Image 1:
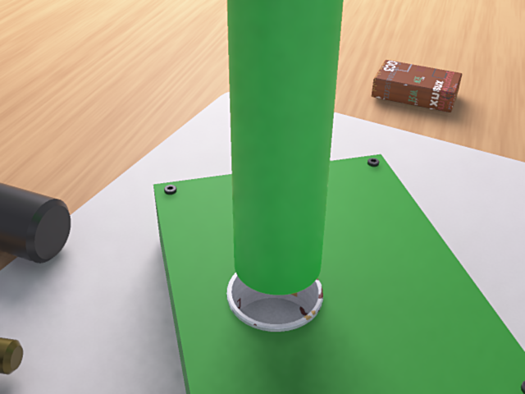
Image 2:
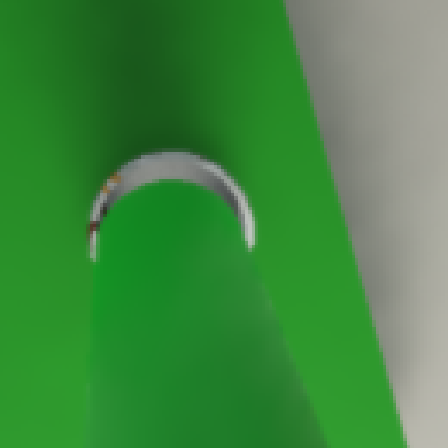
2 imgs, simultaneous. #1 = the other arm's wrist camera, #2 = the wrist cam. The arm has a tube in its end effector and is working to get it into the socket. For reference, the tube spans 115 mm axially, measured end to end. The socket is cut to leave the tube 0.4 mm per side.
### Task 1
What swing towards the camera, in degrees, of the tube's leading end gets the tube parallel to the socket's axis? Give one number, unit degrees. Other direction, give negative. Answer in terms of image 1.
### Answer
-1
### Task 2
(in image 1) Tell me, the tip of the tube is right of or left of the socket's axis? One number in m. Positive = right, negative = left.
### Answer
0.0005
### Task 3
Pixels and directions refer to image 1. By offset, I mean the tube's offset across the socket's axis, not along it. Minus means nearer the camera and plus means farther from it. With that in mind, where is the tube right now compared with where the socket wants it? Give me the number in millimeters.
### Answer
+1.1 mm
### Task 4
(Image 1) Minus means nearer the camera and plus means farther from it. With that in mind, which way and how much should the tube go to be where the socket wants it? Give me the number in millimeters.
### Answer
-1.1 mm
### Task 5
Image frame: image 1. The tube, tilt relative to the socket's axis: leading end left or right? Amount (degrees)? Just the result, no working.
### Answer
0 degrees
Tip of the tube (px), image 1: [277, 263]
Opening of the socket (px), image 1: [275, 290]
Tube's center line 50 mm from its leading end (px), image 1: [282, 101]
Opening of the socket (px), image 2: [171, 234]
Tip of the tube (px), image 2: [170, 253]
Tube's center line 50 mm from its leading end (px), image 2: [186, 351]
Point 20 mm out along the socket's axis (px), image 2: [175, 262]
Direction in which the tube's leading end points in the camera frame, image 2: [-0.06, -0.19, 0.98]
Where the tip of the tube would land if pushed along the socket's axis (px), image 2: [168, 240]
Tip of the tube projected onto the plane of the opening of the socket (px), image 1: [276, 288]
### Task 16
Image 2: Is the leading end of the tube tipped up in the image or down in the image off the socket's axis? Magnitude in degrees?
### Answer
Up, 1 degree
